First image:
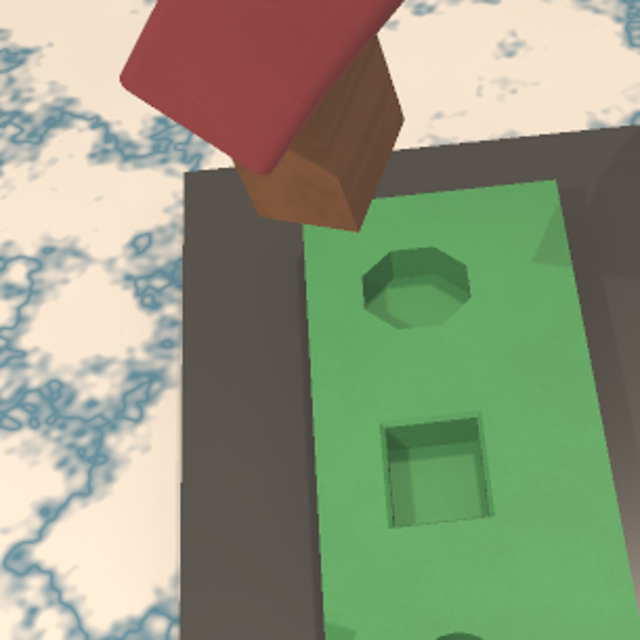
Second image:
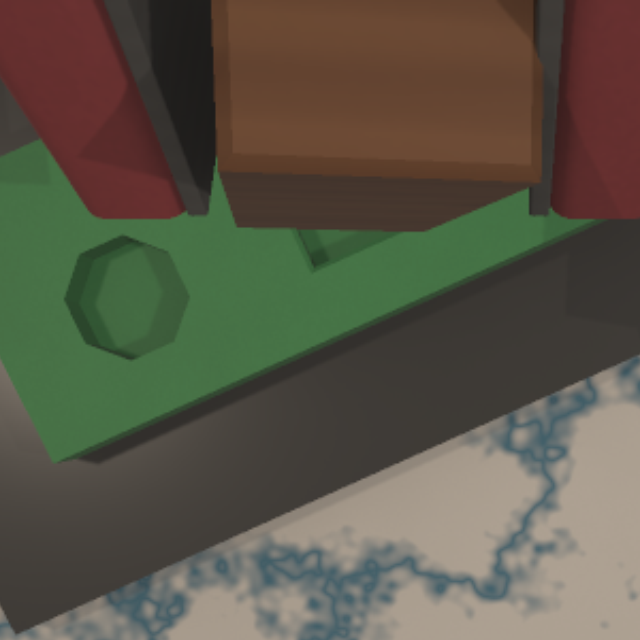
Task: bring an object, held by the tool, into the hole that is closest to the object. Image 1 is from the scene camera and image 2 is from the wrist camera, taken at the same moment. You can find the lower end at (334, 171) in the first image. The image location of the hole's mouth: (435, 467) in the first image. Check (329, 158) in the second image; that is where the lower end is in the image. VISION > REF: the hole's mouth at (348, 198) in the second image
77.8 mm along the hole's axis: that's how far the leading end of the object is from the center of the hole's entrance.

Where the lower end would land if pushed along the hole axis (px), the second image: (374, 247)
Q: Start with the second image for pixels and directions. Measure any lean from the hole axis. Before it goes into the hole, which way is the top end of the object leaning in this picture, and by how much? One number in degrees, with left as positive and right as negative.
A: -9.5°
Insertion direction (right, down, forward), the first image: [0.03, 0.64, 0.77]
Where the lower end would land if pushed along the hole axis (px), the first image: (381, 477)
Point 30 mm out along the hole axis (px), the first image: (424, 364)
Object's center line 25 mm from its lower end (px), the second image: (347, 122)
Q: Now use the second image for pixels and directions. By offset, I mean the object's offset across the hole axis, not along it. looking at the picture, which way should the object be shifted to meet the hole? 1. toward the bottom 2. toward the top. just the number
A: 2
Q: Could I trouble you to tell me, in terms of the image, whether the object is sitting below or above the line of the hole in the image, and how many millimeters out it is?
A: Below, 8.9 mm
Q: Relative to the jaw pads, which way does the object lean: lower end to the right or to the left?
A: Left
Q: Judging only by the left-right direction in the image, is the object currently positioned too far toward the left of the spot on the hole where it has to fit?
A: No
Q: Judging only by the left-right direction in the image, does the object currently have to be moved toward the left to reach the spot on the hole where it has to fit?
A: Yes
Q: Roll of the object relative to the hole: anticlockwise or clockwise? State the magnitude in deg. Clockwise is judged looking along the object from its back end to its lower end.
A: 24.1° clockwise
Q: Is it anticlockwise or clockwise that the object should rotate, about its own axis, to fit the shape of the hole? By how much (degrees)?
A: 24.1° anticlockwise
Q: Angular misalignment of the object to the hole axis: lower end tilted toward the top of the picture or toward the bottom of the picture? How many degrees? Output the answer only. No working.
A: 4.4° up
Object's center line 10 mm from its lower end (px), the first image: (317, 129)
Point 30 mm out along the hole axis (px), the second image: (331, 164)
